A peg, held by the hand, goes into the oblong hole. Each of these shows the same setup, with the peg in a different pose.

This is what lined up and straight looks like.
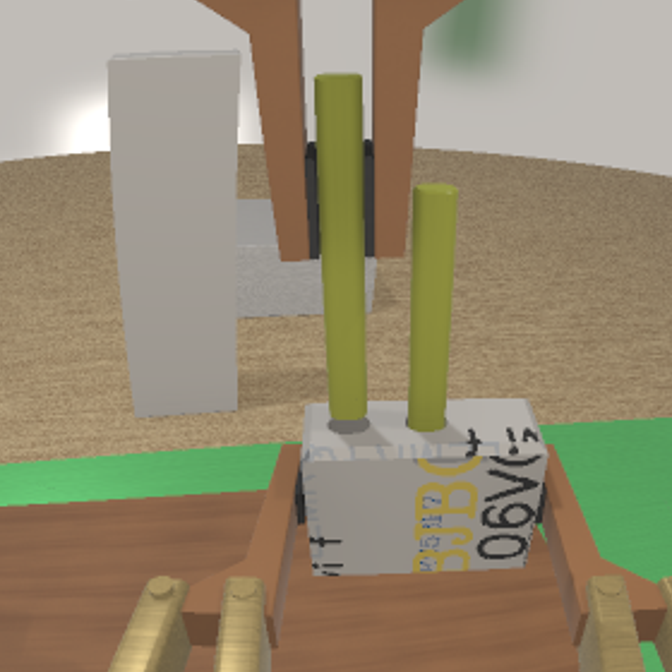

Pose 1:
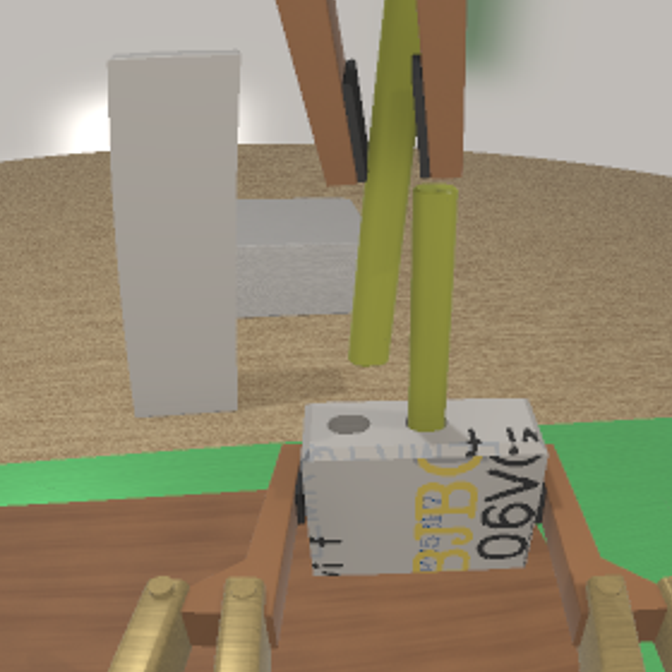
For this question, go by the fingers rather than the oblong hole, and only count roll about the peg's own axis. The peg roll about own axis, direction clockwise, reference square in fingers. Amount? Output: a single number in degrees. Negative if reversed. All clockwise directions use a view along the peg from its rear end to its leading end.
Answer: -26
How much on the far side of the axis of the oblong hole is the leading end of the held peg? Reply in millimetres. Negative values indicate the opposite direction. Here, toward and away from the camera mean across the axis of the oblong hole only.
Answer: -4.5
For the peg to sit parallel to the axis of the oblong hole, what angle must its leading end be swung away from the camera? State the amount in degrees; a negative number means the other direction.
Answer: 6
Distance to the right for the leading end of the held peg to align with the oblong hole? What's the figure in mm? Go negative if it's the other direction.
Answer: -4.0
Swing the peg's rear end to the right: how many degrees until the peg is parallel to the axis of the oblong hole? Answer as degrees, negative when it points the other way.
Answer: -6
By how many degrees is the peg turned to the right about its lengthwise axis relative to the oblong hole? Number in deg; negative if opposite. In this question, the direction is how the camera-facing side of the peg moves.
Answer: 19
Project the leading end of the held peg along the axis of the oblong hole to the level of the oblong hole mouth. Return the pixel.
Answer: x=369, y=437
